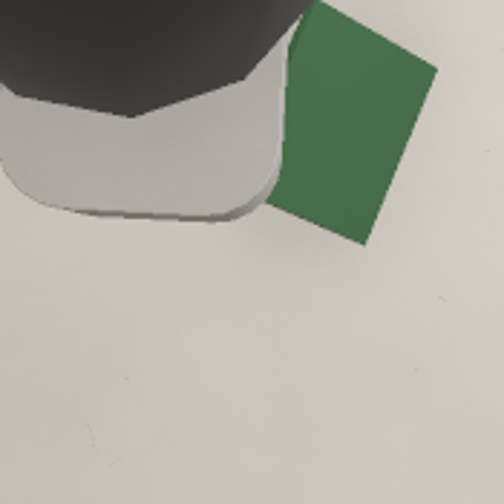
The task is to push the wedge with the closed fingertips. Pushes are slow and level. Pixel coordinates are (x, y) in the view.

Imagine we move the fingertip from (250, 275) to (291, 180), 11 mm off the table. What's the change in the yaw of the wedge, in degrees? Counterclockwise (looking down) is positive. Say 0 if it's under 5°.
0
